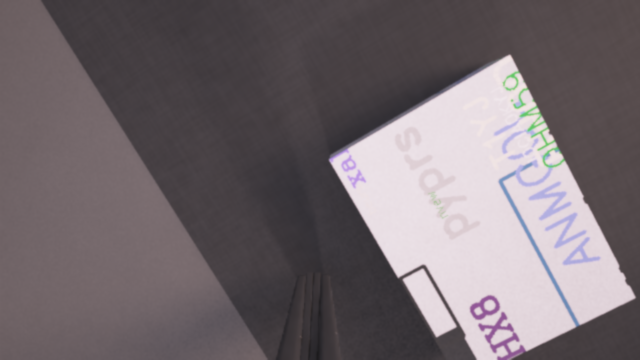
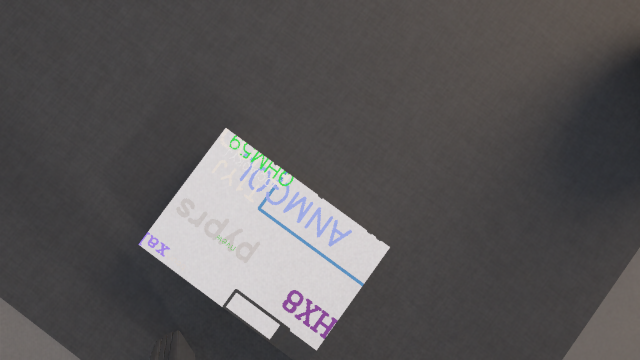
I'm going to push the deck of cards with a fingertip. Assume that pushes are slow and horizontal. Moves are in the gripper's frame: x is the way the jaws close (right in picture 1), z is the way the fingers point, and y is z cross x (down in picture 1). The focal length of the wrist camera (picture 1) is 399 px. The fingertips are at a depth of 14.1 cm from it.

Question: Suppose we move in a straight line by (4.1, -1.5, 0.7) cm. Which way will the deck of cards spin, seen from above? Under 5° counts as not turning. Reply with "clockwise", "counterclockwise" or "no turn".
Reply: no turn
